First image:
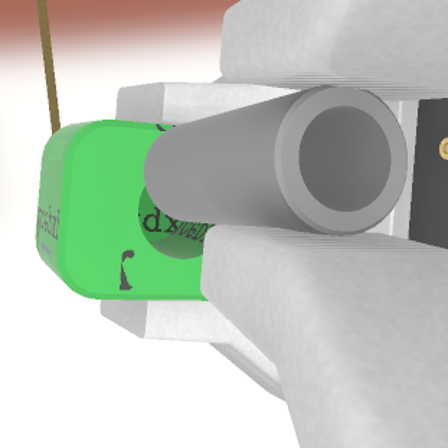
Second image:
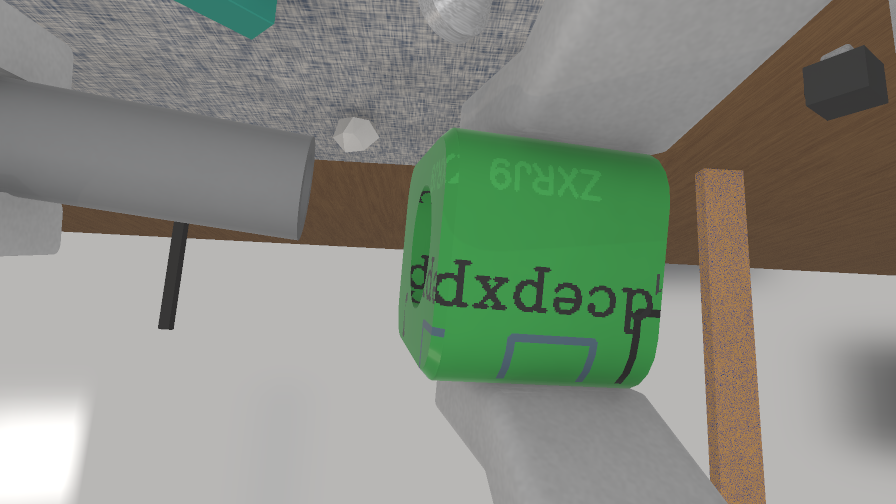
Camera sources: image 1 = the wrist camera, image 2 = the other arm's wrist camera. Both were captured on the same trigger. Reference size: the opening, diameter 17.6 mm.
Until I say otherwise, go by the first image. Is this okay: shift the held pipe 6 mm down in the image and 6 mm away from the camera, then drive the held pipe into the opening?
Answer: Not yet. Tilt the held pipe's rear end 4° down in the image, pivoting on its tip. Then make that move, and slide it straight in.
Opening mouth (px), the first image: (185, 210)
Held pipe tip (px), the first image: (190, 172)
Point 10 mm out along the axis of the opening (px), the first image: (205, 215)
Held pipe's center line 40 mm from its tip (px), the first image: (316, 161)
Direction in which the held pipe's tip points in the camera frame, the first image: [-0.37, 0.05, 0.93]
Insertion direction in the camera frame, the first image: [-0.36, -0.02, 0.93]
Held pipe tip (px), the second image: (306, 188)
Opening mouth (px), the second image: (420, 246)
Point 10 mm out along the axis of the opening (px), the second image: (348, 240)
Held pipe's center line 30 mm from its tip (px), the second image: (79, 149)
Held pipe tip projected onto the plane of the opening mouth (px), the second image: (419, 201)
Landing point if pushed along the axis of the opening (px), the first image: (159, 169)
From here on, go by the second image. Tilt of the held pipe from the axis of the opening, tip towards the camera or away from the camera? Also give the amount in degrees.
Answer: 0°
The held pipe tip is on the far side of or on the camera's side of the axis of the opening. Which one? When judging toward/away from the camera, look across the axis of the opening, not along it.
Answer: Far side
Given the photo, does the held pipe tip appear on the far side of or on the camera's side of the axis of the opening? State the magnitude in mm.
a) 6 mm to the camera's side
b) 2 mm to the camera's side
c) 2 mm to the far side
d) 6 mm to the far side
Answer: d
